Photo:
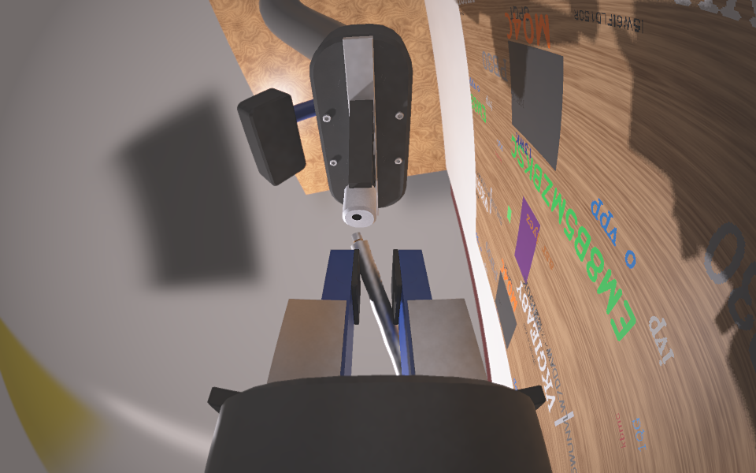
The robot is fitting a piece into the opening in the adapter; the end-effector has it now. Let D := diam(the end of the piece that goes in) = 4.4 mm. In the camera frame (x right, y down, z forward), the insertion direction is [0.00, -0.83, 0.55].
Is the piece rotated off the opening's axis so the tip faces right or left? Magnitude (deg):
Left, 21°

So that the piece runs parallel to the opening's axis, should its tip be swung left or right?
Right

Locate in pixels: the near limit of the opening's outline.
(356, 214)

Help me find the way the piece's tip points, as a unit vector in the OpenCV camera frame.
[-0.33, -0.91, 0.23]

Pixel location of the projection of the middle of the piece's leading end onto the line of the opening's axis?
(356, 233)

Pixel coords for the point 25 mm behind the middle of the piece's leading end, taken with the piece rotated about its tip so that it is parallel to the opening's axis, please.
(353, 286)

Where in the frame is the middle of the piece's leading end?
(355, 233)

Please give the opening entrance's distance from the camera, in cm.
13.1 cm

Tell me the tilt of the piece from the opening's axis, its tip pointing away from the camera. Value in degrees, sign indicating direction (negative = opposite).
-18

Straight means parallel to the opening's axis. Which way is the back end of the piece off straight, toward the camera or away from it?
Away from the camera, by 18°.

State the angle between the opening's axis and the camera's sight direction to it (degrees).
53°

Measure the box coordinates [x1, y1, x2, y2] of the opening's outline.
[351, 214, 361, 220]

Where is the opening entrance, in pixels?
(356, 217)

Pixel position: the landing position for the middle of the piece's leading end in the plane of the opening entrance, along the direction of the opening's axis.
(356, 217)
